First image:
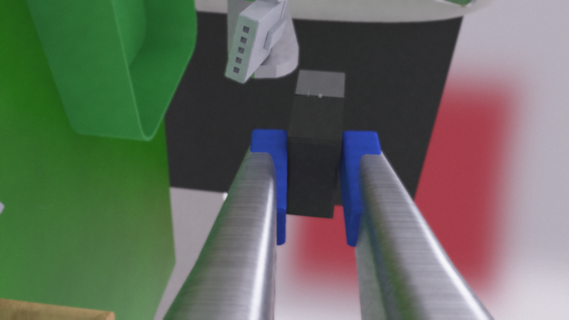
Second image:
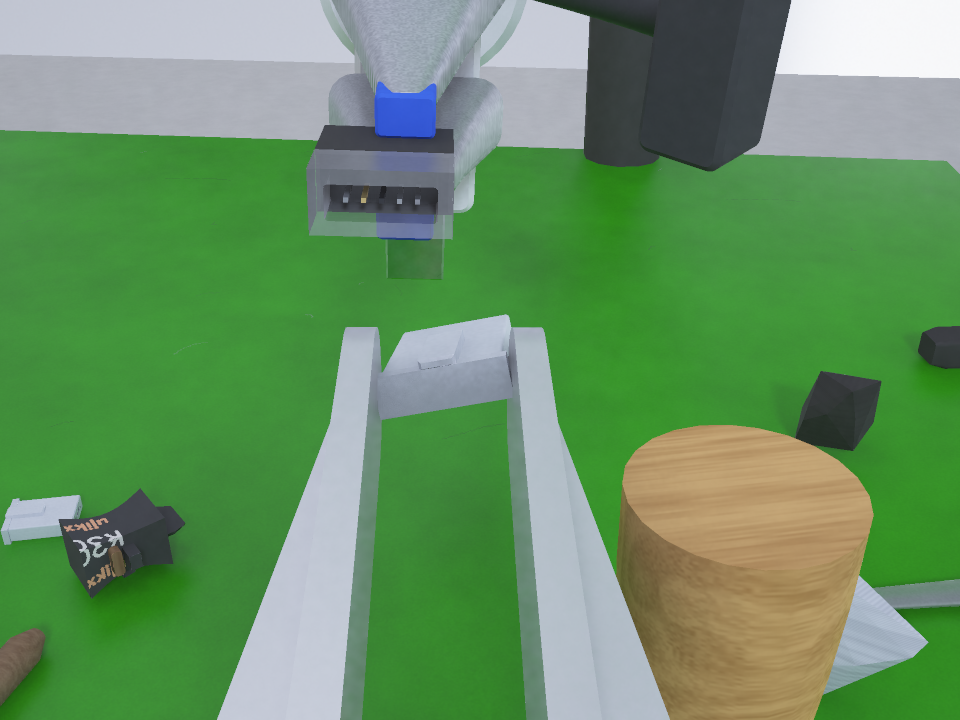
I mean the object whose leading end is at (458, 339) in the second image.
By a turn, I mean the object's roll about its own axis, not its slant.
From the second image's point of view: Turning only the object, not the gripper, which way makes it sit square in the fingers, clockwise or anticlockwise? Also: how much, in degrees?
12° clockwise
